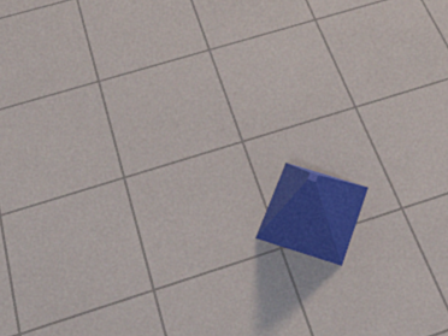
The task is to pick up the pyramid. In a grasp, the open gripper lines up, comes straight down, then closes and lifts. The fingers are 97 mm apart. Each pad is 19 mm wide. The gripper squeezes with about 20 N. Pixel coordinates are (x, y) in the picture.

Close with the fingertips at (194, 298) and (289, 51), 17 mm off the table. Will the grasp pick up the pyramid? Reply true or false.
false
